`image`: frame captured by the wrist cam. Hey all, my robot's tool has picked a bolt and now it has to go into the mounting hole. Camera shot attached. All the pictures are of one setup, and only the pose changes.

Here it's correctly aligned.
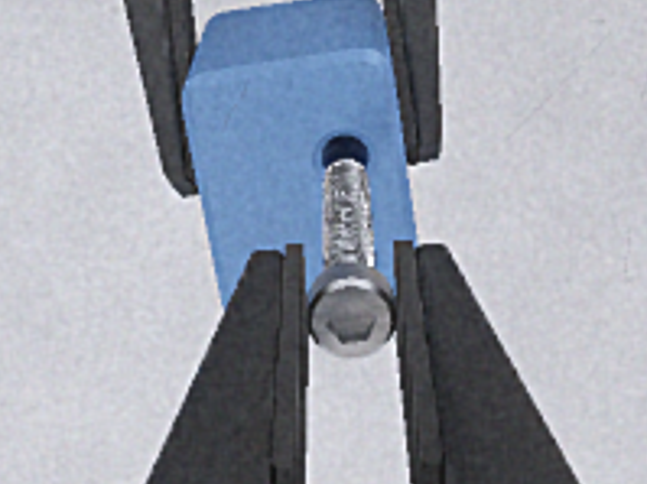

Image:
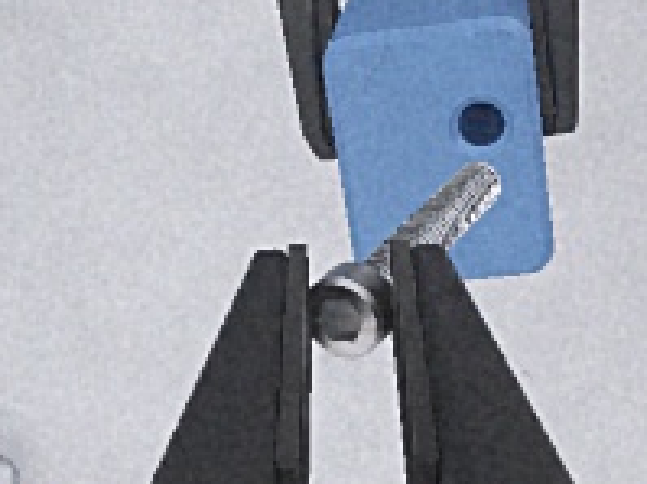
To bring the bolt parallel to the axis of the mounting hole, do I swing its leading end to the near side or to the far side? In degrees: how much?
Far side, 0.9 degrees
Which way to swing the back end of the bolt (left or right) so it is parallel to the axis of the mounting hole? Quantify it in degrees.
Right, 19.3 degrees
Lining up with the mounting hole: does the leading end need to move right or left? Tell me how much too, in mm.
0 mm
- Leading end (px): [480, 182]
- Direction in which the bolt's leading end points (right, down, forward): [0.43, -0.35, 0.84]
